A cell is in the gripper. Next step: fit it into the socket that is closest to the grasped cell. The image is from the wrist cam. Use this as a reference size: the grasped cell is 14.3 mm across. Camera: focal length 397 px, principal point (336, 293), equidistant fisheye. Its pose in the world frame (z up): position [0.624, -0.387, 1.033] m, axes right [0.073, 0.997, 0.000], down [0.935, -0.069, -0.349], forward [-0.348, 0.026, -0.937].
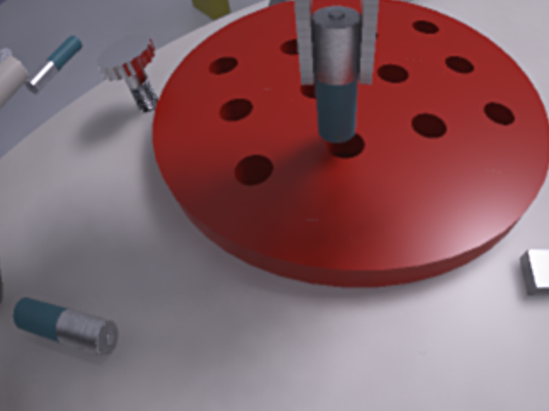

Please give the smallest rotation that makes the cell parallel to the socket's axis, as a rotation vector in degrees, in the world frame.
[0, 0, 0]

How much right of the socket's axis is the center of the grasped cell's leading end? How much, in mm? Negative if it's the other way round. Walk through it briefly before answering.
Tip at (336, 129), socket at (345, 144)
Gap along the axis ≈ 8.6 mm
Pushed straight in, it lands at (336, 144)
Its miss has a component of 9.0 px left
Scale that way ≈ 2.54 px/mm
Offset = 9.0 / 2.54 = 3.5 mm
Answer: -3.5

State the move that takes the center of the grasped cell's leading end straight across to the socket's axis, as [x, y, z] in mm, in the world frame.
[-0.1, 3.6, 0.0]
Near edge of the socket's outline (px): (345, 158)
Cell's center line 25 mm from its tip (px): (336, 79)
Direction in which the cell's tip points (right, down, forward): [0.00, 0.35, 0.94]
